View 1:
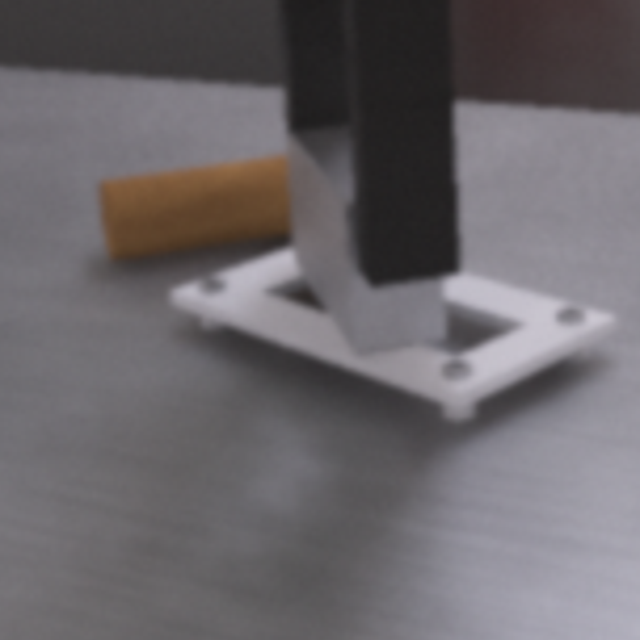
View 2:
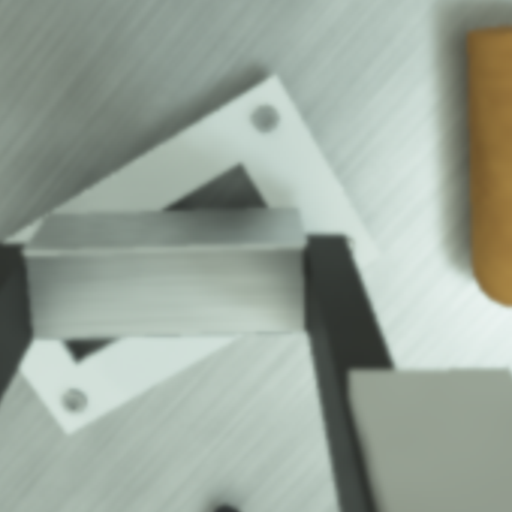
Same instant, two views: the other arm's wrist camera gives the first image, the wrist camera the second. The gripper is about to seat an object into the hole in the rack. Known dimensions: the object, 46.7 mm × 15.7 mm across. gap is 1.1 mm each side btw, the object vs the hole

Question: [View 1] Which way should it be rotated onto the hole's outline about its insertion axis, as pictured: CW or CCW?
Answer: CCW
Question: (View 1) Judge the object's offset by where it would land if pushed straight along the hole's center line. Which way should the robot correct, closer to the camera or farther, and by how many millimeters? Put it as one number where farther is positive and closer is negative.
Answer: -3.1 mm
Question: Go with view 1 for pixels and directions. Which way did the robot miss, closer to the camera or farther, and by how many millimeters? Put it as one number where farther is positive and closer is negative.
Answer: +3.1 mm
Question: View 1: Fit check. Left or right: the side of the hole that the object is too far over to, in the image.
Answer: Left
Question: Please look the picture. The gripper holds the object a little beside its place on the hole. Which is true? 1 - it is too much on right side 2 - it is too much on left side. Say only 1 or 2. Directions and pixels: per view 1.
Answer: 2
